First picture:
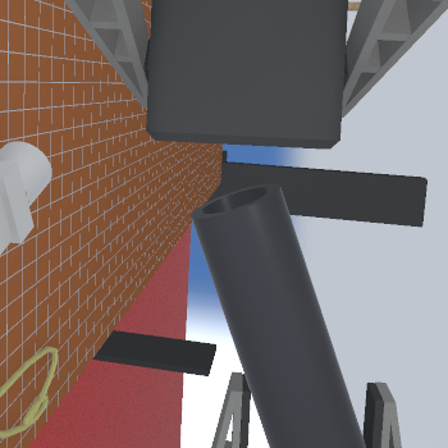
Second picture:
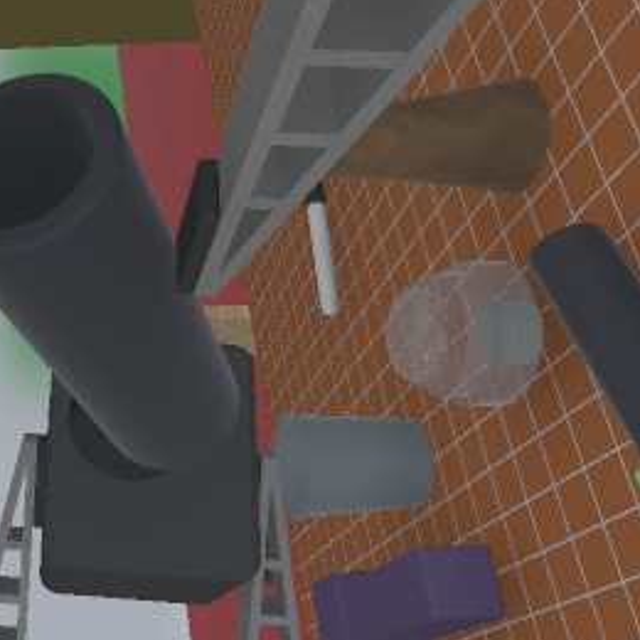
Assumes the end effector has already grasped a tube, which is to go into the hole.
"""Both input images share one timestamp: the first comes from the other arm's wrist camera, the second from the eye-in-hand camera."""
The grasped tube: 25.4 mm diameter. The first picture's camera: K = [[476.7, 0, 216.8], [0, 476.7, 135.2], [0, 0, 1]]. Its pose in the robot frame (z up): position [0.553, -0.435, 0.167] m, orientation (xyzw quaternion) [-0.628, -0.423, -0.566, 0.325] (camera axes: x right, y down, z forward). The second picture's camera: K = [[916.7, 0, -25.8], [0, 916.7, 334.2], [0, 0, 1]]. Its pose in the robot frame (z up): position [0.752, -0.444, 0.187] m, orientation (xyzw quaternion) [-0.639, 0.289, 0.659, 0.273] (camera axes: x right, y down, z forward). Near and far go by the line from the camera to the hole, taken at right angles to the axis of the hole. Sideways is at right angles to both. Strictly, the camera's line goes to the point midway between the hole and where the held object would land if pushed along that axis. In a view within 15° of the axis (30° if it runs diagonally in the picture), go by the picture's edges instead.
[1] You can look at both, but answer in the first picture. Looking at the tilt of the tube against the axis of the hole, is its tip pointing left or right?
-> left

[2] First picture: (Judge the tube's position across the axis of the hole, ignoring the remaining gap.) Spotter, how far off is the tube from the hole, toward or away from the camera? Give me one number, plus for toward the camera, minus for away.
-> +2.0 mm

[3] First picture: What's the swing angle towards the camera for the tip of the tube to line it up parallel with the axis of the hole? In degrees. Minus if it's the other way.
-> -3

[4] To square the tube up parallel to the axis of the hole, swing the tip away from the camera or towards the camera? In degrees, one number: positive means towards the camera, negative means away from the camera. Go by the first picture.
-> -3

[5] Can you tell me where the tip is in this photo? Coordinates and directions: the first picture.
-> [235, 200]

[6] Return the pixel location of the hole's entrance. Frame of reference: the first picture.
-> [258, 140]

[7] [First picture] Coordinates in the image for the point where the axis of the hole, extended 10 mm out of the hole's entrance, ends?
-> [256, 177]

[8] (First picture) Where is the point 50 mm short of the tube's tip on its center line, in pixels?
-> [292, 370]

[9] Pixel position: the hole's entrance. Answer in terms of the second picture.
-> [131, 419]

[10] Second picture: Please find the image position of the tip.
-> [169, 404]

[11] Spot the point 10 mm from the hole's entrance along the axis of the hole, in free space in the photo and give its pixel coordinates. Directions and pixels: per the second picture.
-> [136, 403]

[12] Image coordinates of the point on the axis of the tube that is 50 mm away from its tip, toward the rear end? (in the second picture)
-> [90, 279]

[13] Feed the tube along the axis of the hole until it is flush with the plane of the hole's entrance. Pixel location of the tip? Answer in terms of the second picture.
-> [157, 429]

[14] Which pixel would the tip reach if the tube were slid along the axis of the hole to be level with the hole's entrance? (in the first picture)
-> [238, 139]

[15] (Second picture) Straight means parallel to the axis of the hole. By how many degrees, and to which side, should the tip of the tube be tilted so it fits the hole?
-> 21° to the left

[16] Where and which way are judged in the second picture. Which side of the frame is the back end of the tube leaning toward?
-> Left
